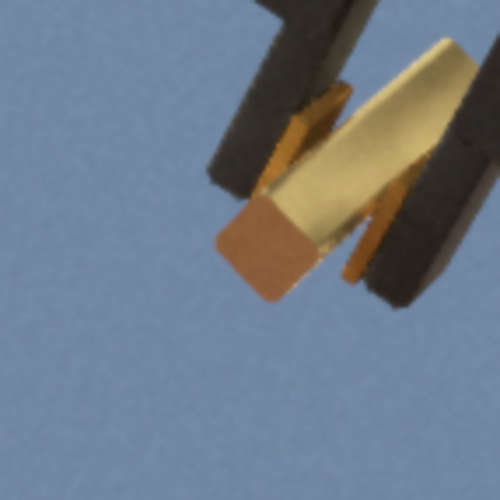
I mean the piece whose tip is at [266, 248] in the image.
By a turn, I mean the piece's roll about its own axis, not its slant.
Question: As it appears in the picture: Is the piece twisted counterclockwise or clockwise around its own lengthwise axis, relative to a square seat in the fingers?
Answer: Clockwise
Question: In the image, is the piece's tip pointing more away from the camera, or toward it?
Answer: Toward
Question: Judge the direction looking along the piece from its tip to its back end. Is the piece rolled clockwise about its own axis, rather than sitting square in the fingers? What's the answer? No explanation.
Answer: Yes
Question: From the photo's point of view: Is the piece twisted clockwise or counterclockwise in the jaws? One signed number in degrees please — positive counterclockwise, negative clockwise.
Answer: -14
